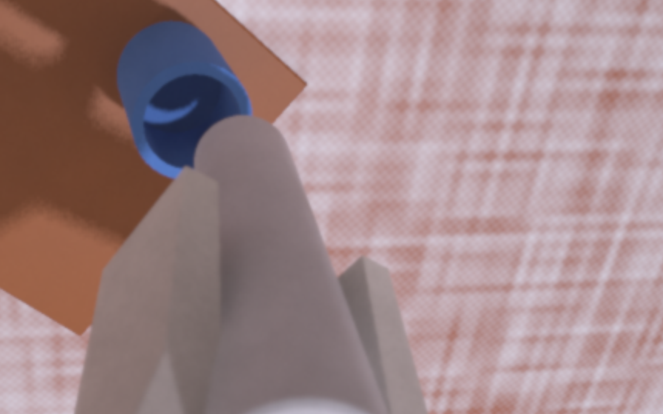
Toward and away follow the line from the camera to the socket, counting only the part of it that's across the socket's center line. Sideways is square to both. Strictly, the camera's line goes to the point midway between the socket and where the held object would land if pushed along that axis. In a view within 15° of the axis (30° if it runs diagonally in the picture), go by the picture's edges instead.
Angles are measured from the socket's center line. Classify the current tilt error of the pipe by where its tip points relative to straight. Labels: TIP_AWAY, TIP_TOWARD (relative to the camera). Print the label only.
TIP_AWAY

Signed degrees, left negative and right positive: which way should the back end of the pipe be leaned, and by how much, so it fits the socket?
+5.7°

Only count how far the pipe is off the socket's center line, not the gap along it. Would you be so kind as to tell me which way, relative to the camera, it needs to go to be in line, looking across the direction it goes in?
Toward the camera

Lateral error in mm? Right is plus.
4.7 mm

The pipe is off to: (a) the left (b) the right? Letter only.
b
